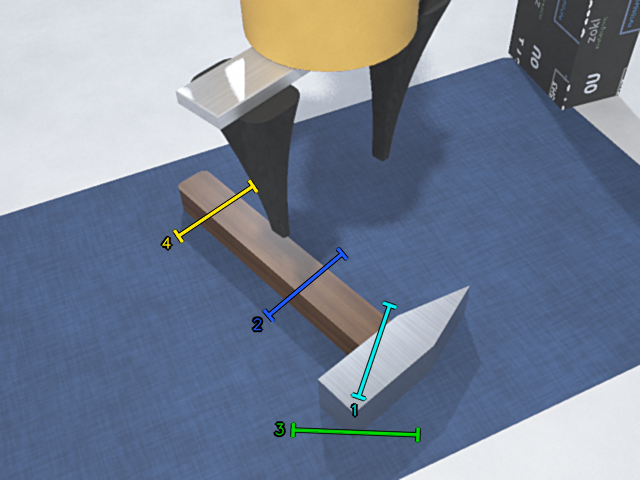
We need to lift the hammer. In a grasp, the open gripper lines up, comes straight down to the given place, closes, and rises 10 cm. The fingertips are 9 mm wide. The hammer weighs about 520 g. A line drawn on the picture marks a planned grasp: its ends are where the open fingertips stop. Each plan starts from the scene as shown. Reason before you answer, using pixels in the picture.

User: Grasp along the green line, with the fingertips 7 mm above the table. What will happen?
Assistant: Open fingertips: (293, 429) and (417, 434)
Way in: clear.
The fingers overlap it by 20 mm from their tips.
They meet a corner or a slope.
That's too steep for friction to hold.
Answer: It slips out as the fingers close.

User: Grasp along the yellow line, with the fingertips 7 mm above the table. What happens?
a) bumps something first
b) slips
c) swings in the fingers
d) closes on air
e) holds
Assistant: Open fingertips: (178, 236) and (253, 186)
Way in: clear.
The fingers overlap it by 13 mm from their tips.
Width at the pads: 23 mm
Once gripped, the pads press on it head-on.
Weight: about 520 g
Center of mass: (378, 350), 156 mm horizontally from the middle of where it's gripped
That's more twist than the pads can resist.
Answer: c
